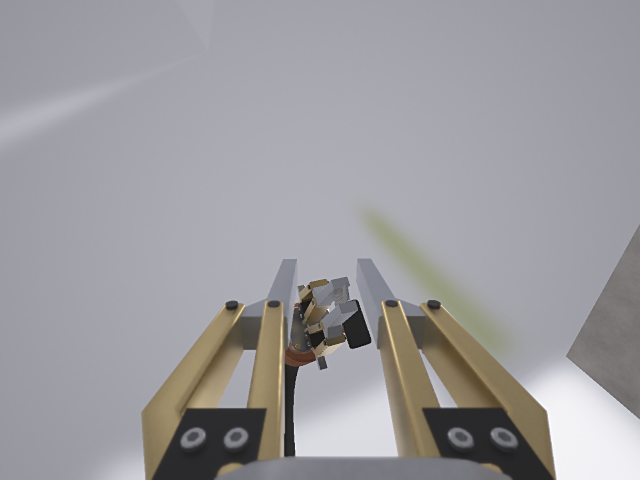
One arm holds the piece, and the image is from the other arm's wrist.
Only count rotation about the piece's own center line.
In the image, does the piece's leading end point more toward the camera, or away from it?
toward
